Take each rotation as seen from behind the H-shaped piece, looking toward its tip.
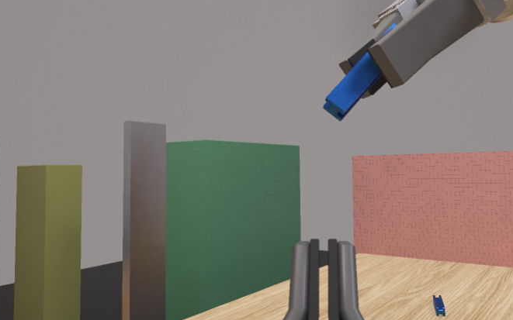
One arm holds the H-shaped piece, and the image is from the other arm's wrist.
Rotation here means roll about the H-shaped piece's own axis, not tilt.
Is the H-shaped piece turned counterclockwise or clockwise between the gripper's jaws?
clockwise

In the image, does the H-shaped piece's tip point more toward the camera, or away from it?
toward

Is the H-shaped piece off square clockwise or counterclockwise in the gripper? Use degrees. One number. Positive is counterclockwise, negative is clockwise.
-26
